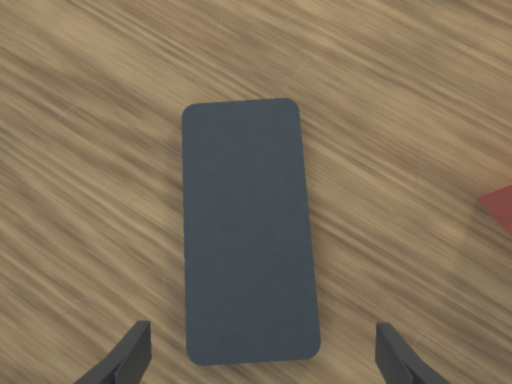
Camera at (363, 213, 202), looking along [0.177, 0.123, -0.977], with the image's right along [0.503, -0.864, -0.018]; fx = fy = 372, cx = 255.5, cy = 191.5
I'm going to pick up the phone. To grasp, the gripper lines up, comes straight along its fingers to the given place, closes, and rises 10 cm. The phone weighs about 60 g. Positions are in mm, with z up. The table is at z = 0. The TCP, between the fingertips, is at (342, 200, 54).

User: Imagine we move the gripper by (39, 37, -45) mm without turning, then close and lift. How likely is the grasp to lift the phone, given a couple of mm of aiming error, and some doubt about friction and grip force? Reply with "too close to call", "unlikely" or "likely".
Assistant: too close to call

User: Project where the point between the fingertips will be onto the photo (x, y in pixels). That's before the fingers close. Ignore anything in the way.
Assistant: (239, 219)

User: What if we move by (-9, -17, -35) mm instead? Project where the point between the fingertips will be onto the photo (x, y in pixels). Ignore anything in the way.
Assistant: (284, 364)

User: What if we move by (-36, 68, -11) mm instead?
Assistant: (74, 326)
